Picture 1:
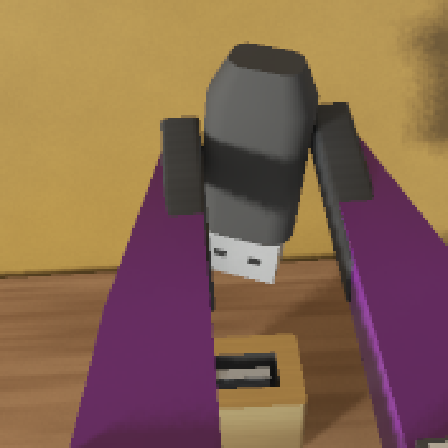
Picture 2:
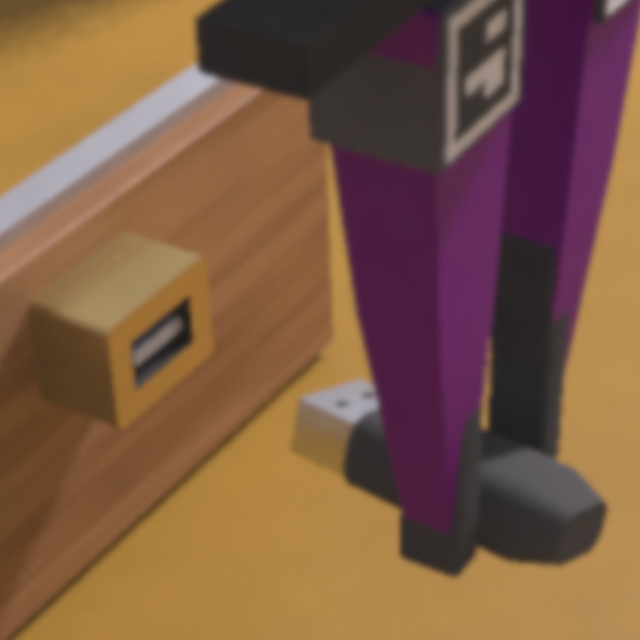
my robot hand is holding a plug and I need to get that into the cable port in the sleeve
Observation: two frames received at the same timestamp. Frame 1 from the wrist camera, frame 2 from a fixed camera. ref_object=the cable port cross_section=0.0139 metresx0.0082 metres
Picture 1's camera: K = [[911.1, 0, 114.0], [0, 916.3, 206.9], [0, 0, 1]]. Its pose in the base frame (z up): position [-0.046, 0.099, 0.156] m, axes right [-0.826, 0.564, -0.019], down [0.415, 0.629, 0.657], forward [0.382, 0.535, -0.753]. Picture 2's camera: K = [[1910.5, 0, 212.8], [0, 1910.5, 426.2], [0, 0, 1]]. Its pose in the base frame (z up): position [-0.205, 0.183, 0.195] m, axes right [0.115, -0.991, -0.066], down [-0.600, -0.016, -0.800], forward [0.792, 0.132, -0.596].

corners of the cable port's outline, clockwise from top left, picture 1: (203, 355), (275, 352), (280, 386), (206, 389)
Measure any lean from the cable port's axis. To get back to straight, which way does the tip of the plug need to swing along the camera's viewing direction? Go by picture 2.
Toward the camera
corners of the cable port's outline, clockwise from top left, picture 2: (130, 342), (189, 294), (193, 342), (135, 391)
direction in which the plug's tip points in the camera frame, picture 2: [-0.75, -0.36, 0.56]
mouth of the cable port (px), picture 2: (162, 342)
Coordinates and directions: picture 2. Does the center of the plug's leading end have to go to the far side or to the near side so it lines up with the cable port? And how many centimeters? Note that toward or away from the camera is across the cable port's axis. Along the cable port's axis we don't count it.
near side, 0.16 cm
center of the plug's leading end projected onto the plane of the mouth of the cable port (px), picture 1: (240, 360)
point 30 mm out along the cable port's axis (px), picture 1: (240, 258)
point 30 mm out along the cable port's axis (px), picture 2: (344, 405)
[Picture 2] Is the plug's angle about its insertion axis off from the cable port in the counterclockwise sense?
No.
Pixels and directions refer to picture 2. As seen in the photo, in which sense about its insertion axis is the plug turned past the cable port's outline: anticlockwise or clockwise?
clockwise
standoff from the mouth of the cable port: 2.68 cm
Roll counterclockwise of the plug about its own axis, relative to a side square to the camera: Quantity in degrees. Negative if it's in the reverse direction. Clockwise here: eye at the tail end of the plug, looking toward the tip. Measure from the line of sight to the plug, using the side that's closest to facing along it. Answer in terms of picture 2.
26
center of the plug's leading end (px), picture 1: (239, 261)
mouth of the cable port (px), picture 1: (241, 370)
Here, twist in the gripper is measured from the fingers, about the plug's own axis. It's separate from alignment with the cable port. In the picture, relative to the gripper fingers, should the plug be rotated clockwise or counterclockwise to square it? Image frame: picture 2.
It should be rotated counterclockwise.
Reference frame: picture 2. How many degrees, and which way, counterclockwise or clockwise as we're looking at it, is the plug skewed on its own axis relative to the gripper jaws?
18 degrees clockwise
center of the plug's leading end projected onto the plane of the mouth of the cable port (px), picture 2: (163, 357)
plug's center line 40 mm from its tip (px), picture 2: (578, 532)
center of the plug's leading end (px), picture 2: (324, 414)
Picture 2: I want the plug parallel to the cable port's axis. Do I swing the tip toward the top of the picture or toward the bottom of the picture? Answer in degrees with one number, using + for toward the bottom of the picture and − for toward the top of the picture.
5
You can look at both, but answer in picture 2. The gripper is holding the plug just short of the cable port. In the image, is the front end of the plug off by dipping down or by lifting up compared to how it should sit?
up
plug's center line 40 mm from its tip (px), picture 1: (267, 61)
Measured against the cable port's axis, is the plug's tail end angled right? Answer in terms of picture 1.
yes
